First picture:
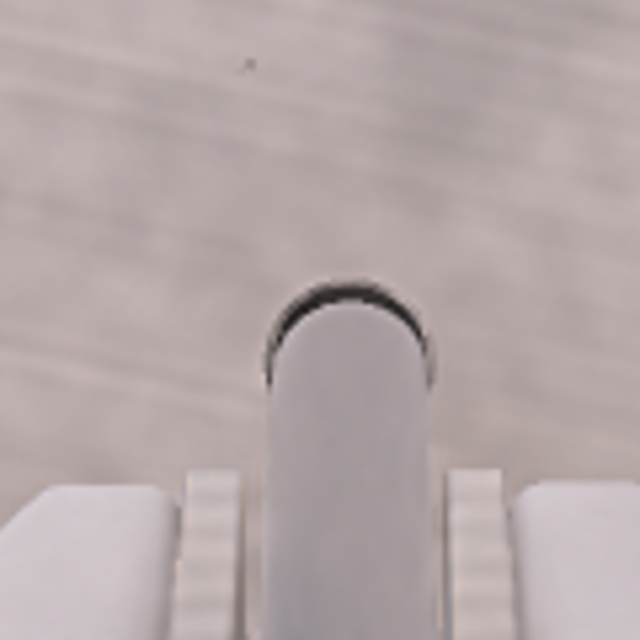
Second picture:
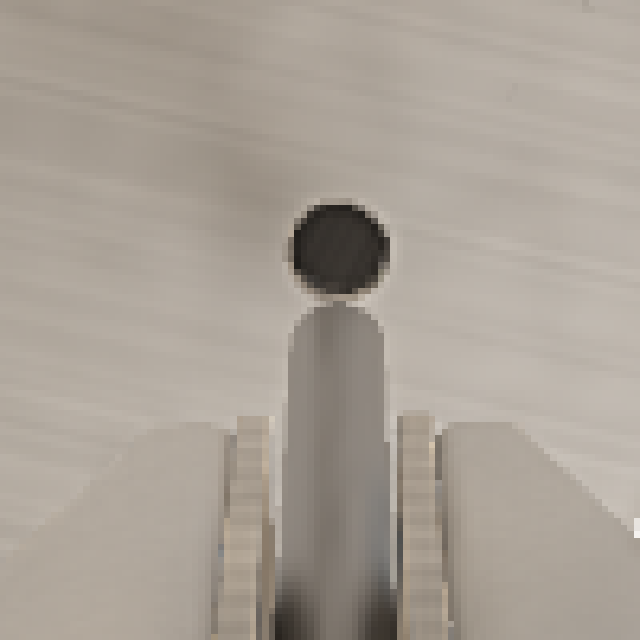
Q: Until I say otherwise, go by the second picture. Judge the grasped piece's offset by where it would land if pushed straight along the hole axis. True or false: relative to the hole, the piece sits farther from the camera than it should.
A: True

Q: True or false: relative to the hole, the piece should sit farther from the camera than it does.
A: False

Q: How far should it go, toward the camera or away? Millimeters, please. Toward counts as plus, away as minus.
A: +2.5 mm
